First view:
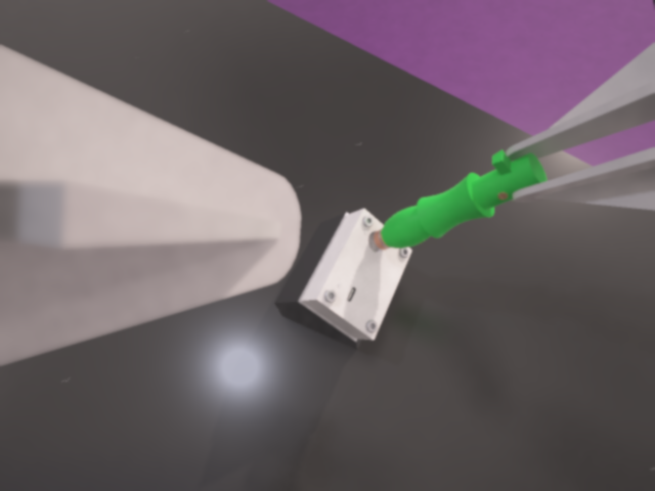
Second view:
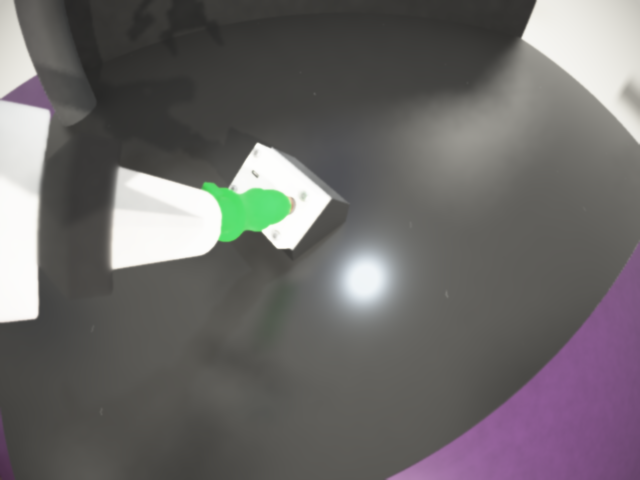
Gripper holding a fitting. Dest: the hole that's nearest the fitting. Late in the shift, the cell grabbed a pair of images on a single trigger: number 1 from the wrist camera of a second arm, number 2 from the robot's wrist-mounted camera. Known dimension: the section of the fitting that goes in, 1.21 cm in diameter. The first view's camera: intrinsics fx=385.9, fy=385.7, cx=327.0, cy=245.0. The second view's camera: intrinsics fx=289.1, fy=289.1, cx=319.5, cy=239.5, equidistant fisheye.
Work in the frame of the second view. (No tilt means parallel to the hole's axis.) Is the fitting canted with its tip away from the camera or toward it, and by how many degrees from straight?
Tip away from the camera, 11°
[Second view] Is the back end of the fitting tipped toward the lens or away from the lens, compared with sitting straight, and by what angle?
Toward the lens, 11°
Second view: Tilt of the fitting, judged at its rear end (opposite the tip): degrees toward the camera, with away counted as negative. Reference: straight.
11°
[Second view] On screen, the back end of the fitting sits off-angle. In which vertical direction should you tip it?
Up
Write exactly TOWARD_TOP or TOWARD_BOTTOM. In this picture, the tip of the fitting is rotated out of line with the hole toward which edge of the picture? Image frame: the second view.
TOWARD_TOP
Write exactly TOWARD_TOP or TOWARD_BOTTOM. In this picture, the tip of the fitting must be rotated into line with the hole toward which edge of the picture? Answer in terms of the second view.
TOWARD_BOTTOM
